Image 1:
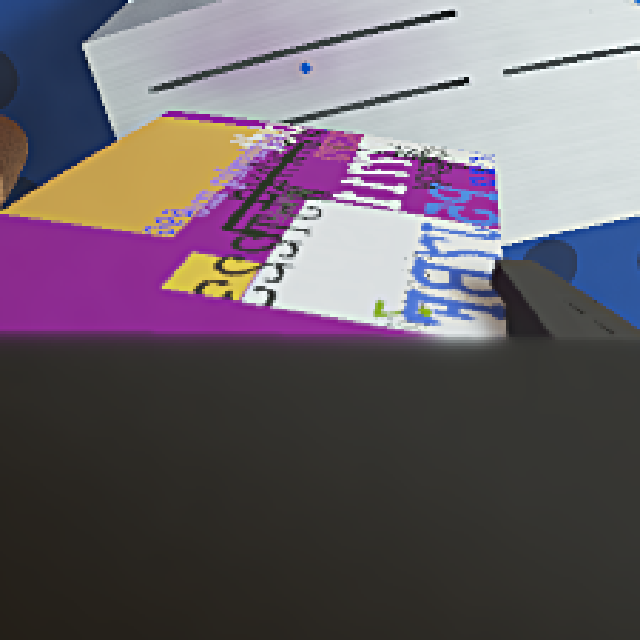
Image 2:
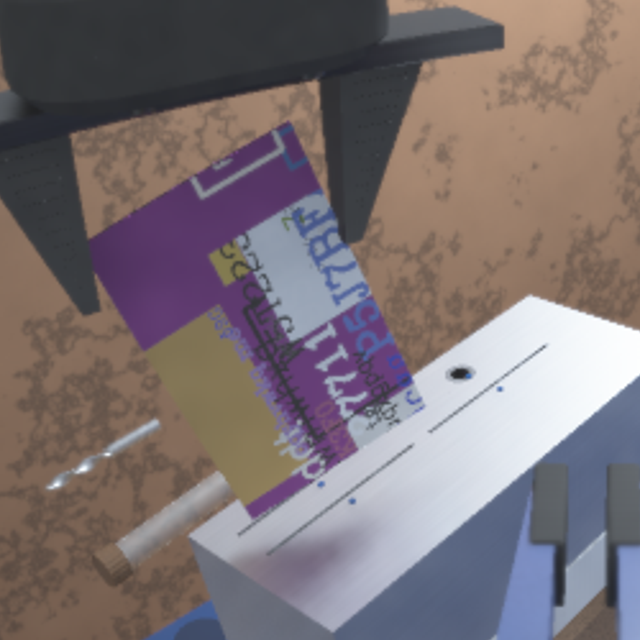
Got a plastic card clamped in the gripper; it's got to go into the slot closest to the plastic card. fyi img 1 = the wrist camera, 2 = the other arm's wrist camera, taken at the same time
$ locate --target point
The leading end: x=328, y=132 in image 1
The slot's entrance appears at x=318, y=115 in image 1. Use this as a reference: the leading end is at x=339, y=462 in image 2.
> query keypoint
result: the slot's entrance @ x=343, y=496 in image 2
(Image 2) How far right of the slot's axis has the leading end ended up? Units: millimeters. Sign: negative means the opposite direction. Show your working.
Leading end at x=339, y=462, slot at x=343, y=496
Gap along the axis ≈ 10.8 mm
Pushed straight in, it lands at x=346, y=494
Its miss has a component of 3.5 px right
Scale that way ≈ 3.77 px/mm
Offset = 3.5 / 3.77 = 0.9 mm
=> +0.9
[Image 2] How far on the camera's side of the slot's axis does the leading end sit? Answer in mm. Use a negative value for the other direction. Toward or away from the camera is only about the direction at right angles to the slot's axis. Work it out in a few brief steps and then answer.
Image 2: leading end at x=339, y=462, slot at x=343, y=496
Image 1: leading end at x=328, y=132, slot at x=318, y=115
Let g be the gap along the axis, d the offset away from image 2's camera, and s the offset to the right in image 2
s ≈ 0.9 mm
In image 2 it looks 8.9 mm out along the axis: 0.78 g + 0.62 d = 8.9
In image 1 it looks 2.9 mm out along the axis: 0.29 g - 0.84 d + 0.46 s = 2.9
Solving: g = 10.8 mm, d = 0.8 mm
=> -0.8
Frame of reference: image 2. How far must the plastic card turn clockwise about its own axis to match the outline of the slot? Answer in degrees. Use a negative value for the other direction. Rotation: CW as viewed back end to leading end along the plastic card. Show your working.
Across its leading end, its midline runs from x=256, y=517 to x=421, y=409
Matched to the slot, that would run from x=272, y=530 to x=402, y=399
So it's rolled about 20° clockwise
=> -20
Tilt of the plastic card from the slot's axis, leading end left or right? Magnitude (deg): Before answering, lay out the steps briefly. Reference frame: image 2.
Leading end at x=339, y=462
50 mm back along its center line: x=253, y=309
If it were straight, that would be at x=302, y=294
The difference has a component of 50.8 px left
At about 4.28 px/mm, that's 50.8 / 4.28 = 11.9 mm
Its back end leans asin(11.9 / 50) = 14° that way, so its leading end points right
=> Right, 14 degrees
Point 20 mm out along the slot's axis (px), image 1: x=323, y=152
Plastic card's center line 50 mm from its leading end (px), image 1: x=248, y=231
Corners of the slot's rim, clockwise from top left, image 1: x=174, y=150, x=463, y=78, x=464, y=84, x=176, y=156
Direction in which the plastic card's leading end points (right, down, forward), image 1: [0.21, -0.46, 0.86]
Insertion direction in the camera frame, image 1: [-0.01, -0.55, 0.83]
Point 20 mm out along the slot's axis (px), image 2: x=329, y=436
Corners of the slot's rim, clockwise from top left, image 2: x=269, y=551, x=409, y=445, x=412, y=446, x=272, y=553
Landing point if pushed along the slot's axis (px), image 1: x=324, y=113
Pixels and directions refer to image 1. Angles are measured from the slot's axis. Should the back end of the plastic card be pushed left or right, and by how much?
Right, 12°
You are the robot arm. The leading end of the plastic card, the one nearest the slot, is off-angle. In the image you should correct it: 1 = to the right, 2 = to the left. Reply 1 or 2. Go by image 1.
2
